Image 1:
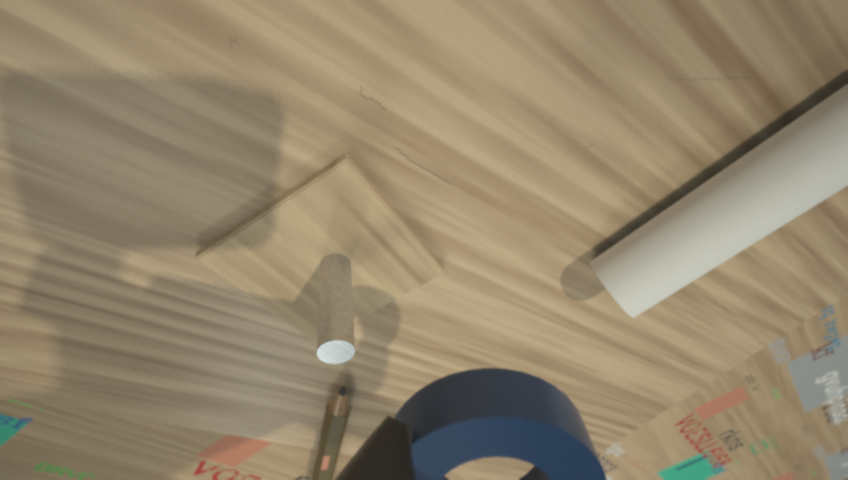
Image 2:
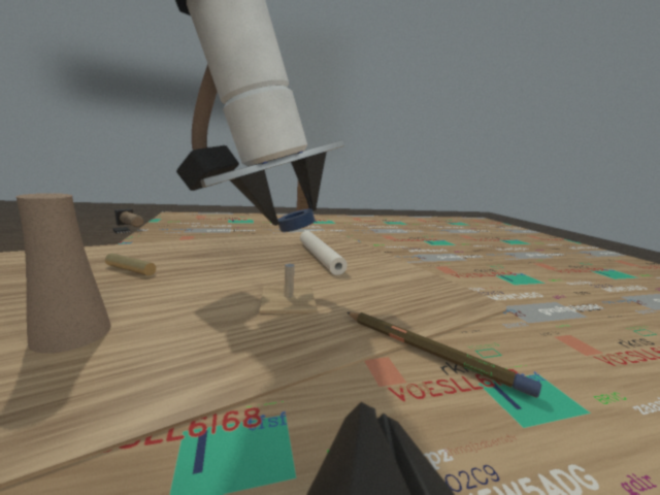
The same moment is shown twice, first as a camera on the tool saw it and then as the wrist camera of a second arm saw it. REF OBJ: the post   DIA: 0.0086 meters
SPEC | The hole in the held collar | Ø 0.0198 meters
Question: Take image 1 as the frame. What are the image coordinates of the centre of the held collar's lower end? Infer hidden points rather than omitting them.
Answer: x=485, y=447
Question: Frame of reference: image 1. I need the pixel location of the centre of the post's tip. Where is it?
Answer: x=336, y=352
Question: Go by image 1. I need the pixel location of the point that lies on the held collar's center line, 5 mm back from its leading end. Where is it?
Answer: x=489, y=472
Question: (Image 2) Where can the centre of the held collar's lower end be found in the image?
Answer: x=297, y=225
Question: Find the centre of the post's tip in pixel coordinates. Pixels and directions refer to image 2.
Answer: x=289, y=265
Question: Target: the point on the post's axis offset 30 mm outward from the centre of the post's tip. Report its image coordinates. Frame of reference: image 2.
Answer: x=290, y=232
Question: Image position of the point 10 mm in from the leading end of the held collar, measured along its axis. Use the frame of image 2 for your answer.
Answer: x=294, y=215
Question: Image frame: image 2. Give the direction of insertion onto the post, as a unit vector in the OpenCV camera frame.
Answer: [-0.07, 0.96, 0.28]
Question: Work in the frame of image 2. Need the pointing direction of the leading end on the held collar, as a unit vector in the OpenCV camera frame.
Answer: [0.27, 0.92, 0.30]
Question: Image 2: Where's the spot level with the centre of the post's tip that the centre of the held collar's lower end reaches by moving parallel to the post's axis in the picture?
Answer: x=296, y=256
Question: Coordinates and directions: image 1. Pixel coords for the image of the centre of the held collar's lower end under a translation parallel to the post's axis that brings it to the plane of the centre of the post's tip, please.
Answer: x=451, y=316
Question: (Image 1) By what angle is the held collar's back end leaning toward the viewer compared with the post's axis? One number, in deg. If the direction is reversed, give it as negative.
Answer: 18
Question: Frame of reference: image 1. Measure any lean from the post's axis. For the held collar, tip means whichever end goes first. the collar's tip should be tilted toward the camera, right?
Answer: yes
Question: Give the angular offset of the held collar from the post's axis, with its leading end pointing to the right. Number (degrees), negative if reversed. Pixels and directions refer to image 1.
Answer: 8
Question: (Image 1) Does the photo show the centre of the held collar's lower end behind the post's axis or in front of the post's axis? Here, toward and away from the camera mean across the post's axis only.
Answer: In front
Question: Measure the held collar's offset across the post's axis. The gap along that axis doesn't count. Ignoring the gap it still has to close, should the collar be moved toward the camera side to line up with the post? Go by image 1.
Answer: No
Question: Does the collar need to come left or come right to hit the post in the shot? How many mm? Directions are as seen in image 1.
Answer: Left, 27.1 mm
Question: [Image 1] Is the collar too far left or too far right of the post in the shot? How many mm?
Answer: Right, 27.1 mm
